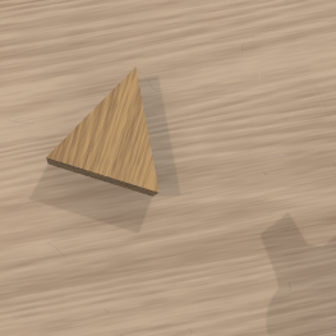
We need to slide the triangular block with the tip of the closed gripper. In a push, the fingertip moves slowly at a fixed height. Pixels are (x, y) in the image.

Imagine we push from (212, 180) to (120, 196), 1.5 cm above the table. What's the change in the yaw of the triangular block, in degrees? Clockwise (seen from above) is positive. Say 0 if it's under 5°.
29
